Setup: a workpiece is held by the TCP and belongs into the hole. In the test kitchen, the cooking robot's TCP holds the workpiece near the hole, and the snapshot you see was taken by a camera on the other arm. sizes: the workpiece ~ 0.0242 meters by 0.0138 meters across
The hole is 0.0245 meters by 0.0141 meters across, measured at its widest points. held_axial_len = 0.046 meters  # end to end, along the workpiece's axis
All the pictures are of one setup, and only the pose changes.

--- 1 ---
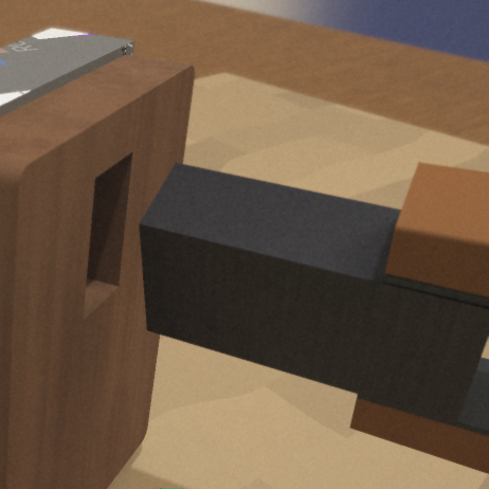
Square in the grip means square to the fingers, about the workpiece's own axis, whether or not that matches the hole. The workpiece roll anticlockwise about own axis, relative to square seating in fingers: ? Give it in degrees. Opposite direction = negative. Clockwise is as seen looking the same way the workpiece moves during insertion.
0.0

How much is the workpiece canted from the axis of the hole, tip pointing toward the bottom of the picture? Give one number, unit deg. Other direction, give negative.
0.0

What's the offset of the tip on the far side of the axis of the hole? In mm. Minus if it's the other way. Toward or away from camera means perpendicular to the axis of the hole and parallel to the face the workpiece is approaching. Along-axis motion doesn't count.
0

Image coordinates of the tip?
[160, 249]

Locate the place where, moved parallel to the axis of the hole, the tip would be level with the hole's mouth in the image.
[107, 236]

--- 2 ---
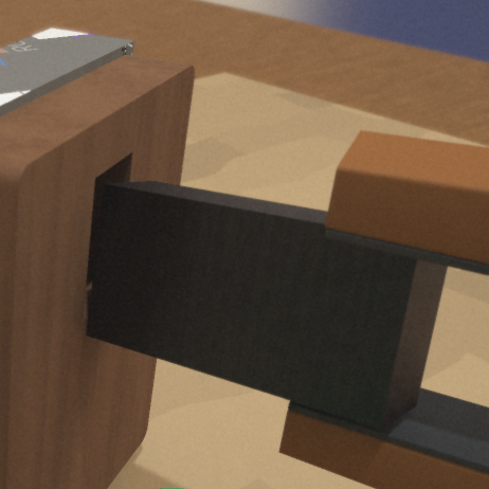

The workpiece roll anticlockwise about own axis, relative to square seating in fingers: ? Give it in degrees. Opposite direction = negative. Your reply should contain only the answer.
-18.9

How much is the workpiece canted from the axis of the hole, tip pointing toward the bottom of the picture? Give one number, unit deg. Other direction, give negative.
1.2

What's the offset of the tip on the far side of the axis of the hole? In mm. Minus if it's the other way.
1

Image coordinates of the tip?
[119, 257]

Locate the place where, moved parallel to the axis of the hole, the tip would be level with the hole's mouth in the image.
[105, 253]

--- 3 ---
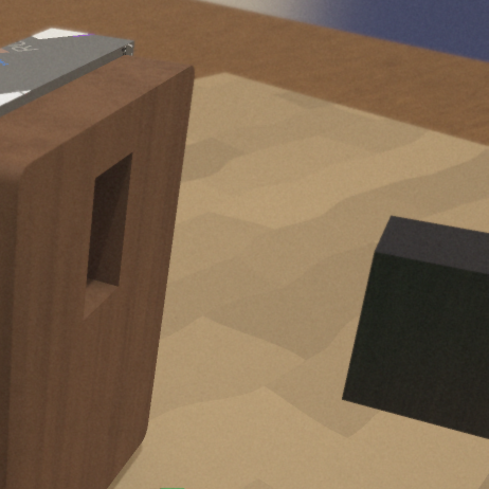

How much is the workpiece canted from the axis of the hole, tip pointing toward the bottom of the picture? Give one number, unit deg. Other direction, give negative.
2.0

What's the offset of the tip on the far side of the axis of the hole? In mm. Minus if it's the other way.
5

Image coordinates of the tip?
[366, 308]

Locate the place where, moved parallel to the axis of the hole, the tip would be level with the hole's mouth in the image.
[117, 243]

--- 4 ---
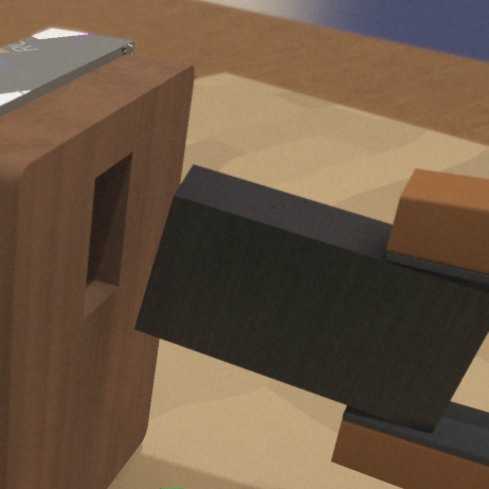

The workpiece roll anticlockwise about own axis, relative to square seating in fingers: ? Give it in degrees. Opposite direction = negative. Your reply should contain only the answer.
0.6

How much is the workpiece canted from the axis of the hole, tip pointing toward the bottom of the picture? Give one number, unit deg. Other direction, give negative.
-3.9

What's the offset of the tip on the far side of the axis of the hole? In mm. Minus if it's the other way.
3

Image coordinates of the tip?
[163, 247]

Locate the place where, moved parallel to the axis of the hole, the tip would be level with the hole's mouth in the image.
[115, 235]
